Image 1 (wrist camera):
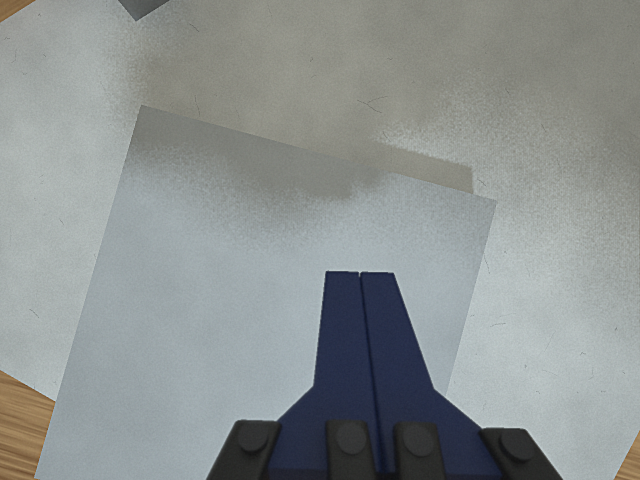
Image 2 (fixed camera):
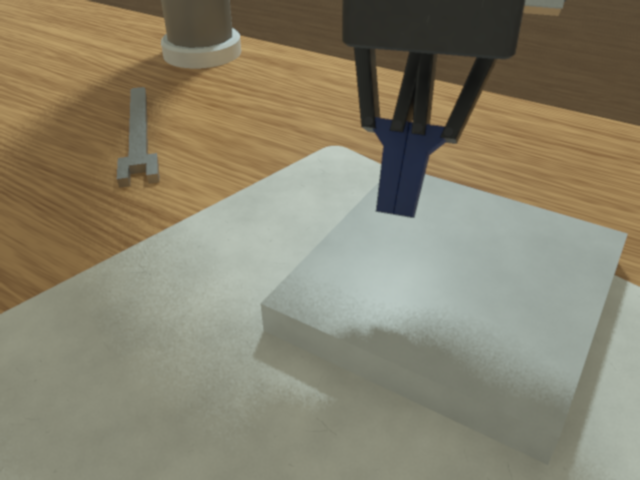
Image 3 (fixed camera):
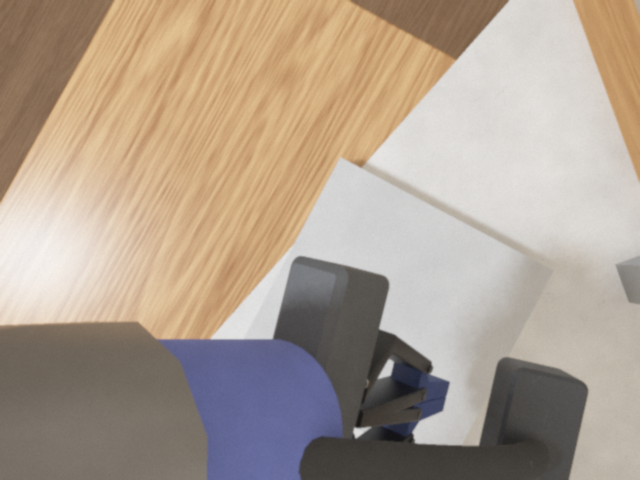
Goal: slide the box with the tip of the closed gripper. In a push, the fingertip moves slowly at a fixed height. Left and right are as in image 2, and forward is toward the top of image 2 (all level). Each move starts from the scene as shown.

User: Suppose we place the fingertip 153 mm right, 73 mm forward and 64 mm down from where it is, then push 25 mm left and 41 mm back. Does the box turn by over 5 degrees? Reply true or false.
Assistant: true

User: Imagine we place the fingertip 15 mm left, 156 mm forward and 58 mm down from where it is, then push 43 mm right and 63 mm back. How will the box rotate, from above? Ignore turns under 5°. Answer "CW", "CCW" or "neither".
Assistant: CW

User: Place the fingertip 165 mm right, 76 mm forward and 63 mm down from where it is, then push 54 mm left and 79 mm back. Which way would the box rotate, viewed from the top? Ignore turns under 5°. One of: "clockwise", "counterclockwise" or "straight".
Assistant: clockwise

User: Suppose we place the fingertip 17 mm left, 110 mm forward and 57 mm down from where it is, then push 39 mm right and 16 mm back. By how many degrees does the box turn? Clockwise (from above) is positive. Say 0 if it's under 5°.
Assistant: 12

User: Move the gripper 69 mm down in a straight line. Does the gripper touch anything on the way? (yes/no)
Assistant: yes

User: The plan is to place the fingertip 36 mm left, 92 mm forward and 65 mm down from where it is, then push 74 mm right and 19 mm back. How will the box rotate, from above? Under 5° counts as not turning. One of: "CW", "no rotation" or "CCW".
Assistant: CW

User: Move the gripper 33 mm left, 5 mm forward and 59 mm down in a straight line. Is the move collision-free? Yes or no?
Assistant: No

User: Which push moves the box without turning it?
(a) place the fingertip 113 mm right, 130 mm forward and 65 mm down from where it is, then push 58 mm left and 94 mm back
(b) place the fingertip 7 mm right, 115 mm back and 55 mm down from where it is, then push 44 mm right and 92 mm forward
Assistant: (a)

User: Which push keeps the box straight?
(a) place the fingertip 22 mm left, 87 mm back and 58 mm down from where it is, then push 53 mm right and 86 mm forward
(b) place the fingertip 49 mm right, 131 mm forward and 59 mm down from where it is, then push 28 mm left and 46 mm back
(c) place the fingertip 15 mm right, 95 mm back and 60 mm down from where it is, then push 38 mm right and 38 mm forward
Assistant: (a)
